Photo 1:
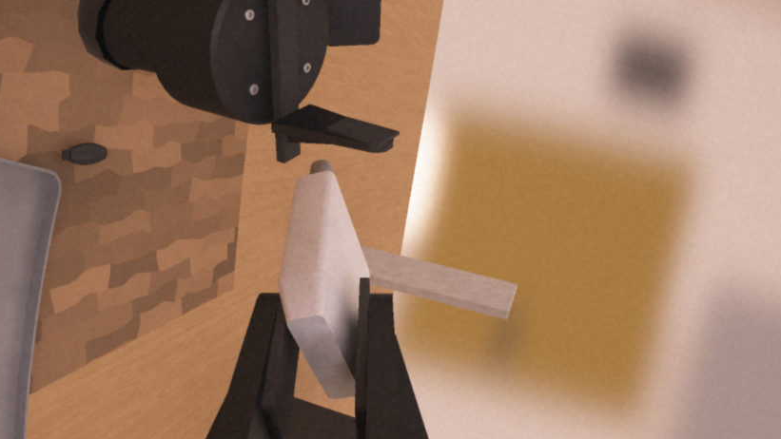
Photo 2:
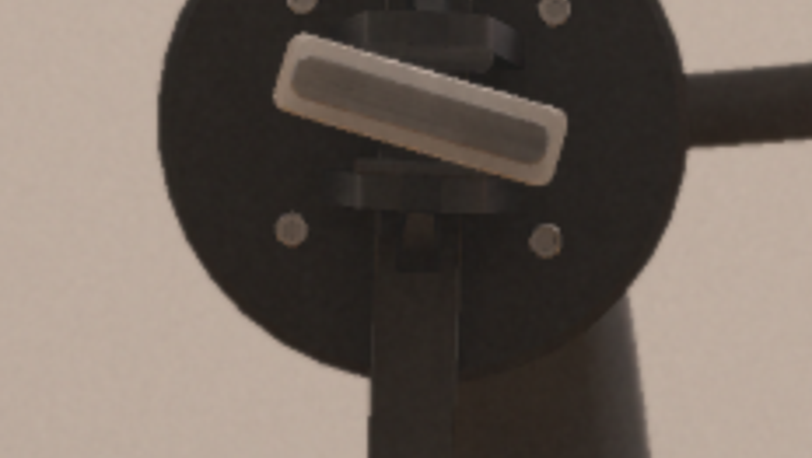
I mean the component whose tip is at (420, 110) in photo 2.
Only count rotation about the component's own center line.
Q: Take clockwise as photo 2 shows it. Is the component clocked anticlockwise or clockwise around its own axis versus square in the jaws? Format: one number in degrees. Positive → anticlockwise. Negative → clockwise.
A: -14
